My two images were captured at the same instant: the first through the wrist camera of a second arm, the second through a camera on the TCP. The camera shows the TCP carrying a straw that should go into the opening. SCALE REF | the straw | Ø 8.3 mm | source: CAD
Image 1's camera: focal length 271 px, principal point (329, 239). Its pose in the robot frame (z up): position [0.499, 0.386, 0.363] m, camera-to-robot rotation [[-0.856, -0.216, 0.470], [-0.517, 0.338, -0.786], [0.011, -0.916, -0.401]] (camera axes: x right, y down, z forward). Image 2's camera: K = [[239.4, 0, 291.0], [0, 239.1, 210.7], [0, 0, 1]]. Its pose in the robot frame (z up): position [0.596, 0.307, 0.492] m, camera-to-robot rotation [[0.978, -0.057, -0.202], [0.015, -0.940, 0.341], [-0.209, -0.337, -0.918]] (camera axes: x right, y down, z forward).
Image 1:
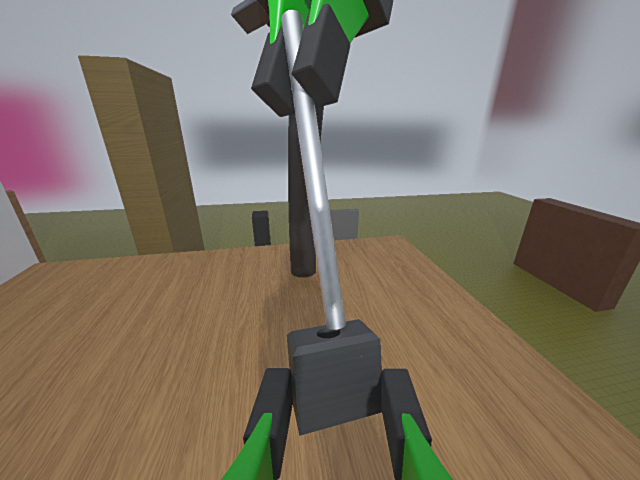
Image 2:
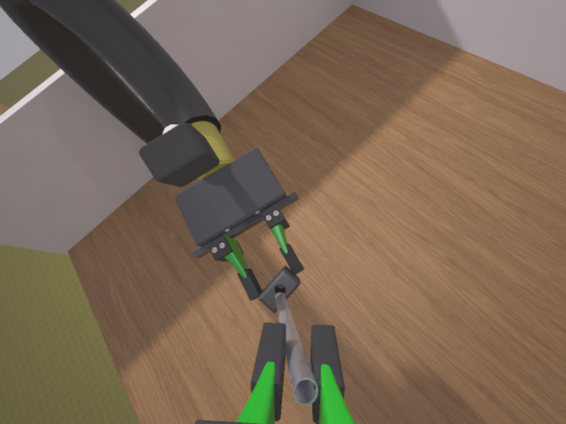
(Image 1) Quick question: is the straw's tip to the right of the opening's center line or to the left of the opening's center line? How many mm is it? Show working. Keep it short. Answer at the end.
Tip at (336, 325), opening at (328, 332)
Gap along the axis ≈ 0.6 mm
Pushed straight in, it lands at (336, 326)
Its miss has a component of 8.2 px to the right
Scale that way ≈ 2.45 px/mm
Offset = 8.2 / 2.45 = 3.3 mm
Answer: right, 3.3 mm

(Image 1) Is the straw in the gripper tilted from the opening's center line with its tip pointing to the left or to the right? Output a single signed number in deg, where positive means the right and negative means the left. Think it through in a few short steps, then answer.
Tip at (336, 325)
50 mm back along its center line: (319, 206)
If it were straight, that would be at (328, 205)
The difference has a component of 9.6 px to the left
At about 2.47 px/mm, that's 9.6 / 2.47 = 3.9 mm
Its back end leans asin(3.9 / 50) = 4° that way, so its tip points to the right
Answer: 4

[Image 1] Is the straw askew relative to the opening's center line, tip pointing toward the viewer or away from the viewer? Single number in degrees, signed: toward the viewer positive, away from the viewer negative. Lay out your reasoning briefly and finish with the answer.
If it were straight, the straw would be seen about 67° from end-on
It's seen about 70° from end-on
Its back end leans 70 - 67 = 3° away from the viewer, so its tip points toward the viewer
Answer: 3

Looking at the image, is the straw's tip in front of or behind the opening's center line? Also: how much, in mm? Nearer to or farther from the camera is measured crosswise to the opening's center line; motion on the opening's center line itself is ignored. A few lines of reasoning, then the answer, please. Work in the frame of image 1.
Tip at (336, 325), opening at (328, 332)
Gap along the axis ≈ 0.6 mm
Pushed straight in, it lands at (336, 326)
Its miss has a component of 5.4 px away from the viewer
Scale that way ≈ 1.06 px/mm
Offset = 5.4 / 1.06 = 5.1 mm
Answer: behind, 5.1 mm

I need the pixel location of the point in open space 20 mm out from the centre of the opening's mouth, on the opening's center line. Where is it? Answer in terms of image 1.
(325, 283)

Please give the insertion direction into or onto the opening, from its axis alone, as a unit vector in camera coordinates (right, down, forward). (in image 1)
[0.06, 0.99, 0.10]

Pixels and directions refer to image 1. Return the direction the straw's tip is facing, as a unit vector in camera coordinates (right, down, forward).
[0.14, 0.99, 0.04]

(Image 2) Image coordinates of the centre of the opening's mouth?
(280, 289)

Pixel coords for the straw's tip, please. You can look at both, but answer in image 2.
(280, 297)

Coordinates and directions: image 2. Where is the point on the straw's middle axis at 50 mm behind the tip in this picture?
(285, 316)

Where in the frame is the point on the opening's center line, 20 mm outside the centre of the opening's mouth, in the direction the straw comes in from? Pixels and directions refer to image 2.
(279, 295)

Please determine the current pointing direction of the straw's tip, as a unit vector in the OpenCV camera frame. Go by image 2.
[-0.11, 0.11, 0.99]

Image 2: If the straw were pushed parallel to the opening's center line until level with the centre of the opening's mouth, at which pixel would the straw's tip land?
(280, 297)

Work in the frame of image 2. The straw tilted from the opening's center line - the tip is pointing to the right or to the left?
left
